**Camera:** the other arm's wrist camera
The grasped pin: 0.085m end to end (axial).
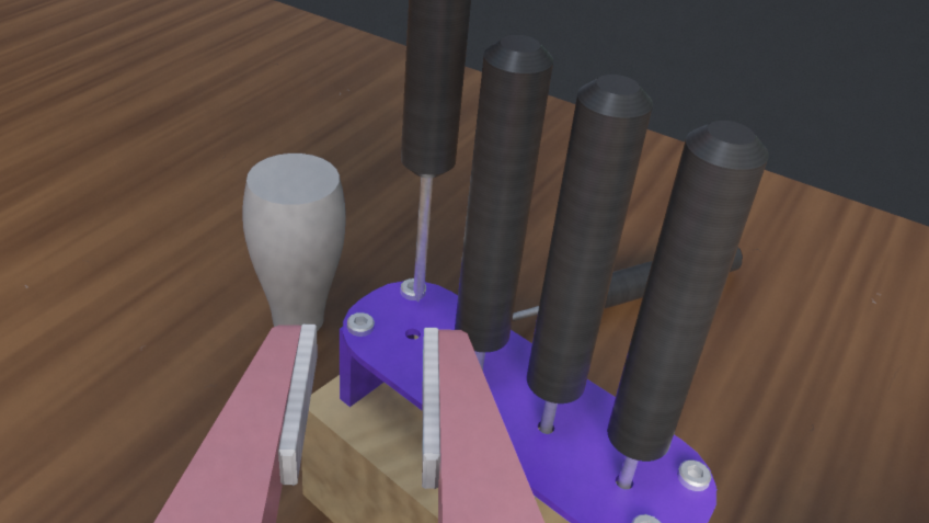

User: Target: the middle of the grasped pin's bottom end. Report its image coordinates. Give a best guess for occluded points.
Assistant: (417, 301)
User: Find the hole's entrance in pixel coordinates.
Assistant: (412, 334)
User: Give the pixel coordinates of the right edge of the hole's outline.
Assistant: (420, 334)
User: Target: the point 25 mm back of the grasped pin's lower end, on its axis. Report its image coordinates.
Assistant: (425, 192)
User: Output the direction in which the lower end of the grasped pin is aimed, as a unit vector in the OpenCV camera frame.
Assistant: [-0.06, 0.81, 0.58]
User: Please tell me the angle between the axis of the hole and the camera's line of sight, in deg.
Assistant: 46
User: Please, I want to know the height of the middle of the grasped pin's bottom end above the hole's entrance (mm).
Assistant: 2
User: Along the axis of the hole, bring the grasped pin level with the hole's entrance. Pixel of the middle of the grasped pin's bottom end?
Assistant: (417, 308)
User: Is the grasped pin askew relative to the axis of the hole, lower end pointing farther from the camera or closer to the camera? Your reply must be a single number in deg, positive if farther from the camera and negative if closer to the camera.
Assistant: -1
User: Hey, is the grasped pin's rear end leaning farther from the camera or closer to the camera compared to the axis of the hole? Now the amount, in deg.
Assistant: 1° farther
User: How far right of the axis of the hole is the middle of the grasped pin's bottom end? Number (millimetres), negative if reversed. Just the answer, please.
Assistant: 1
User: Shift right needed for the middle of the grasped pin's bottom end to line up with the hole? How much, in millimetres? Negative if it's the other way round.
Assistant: -1
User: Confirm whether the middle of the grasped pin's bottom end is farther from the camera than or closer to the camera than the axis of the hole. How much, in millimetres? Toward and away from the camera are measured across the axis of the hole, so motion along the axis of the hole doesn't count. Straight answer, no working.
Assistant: 7 mm farther
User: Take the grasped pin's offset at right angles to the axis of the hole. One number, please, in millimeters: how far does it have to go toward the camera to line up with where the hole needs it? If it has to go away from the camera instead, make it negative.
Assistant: +7 mm
